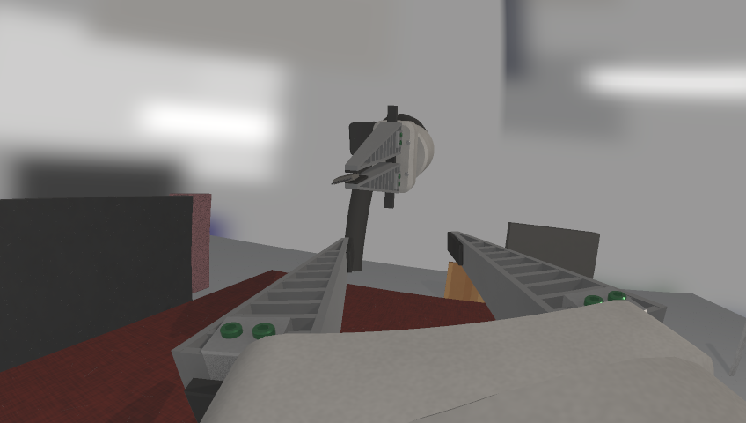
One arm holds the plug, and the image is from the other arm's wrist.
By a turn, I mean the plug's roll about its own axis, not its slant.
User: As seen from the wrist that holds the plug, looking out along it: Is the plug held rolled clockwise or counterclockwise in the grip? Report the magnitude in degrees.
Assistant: clockwise, 17°
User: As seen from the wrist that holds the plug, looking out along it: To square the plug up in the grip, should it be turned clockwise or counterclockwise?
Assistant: counterclockwise
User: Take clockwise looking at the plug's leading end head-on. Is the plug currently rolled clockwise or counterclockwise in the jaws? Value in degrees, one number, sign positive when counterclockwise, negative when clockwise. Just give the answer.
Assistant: 17
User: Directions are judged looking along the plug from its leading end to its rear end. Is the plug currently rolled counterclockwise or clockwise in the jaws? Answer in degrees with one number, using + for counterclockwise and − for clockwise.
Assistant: 17
